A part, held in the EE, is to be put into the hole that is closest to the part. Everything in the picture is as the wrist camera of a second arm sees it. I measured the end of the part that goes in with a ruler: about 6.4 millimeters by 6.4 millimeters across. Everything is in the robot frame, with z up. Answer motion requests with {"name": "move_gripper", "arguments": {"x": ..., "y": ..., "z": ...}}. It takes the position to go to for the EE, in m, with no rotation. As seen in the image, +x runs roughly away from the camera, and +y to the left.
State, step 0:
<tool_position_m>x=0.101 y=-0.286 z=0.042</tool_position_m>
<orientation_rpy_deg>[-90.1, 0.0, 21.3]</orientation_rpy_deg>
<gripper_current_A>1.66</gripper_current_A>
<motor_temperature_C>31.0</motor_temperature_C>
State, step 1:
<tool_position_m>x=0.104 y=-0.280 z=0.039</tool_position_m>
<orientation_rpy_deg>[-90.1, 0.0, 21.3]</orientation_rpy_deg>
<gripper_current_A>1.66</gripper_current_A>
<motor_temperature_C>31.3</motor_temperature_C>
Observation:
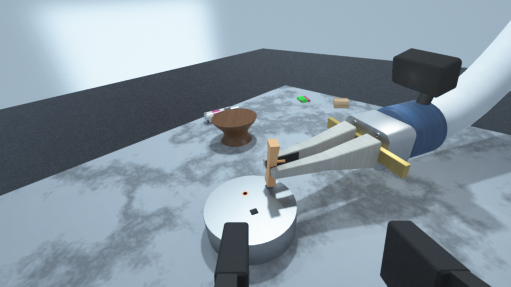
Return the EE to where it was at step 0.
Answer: {"name": "move_gripper", "arguments": {"x": 0.101, "y": -0.286, "z": 0.042}}
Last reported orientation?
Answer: [-90.1, 0.0, 21.3]
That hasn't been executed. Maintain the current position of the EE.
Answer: {"name": "move_gripper", "arguments": {"x": 0.104, "y": -0.280, "z": 0.039}}
